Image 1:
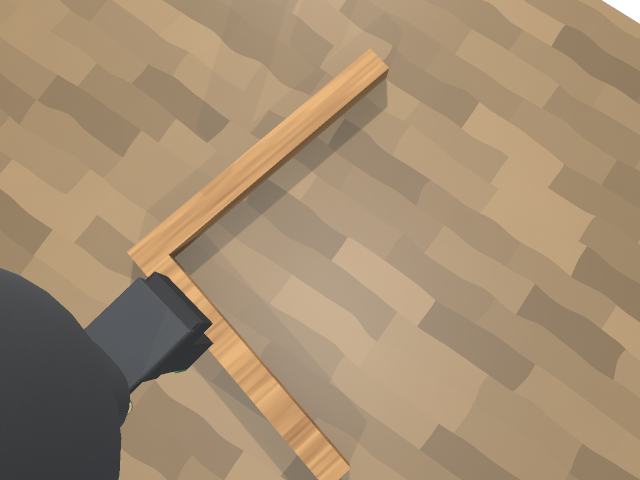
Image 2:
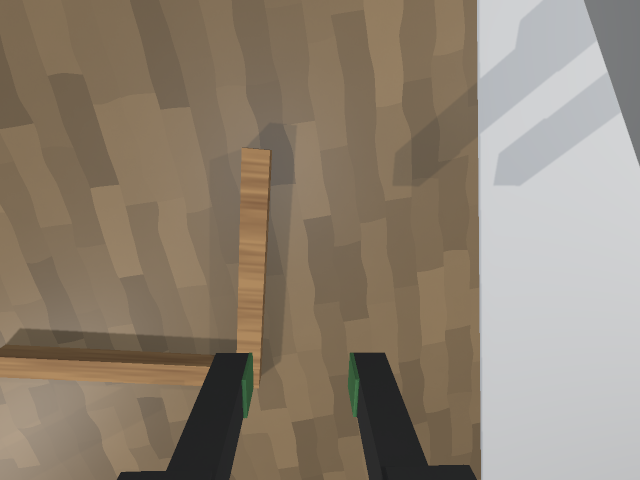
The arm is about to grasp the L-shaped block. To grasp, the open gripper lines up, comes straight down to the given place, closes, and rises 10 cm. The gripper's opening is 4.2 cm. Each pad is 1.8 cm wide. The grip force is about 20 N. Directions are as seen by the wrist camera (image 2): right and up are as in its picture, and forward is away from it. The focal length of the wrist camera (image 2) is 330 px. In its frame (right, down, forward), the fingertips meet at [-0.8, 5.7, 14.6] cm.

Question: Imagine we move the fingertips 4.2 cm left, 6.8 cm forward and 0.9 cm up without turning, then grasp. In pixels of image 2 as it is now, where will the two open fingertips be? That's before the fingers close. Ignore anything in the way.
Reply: [209, 314] and [275, 314]

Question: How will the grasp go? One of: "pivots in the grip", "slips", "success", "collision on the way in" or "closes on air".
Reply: success
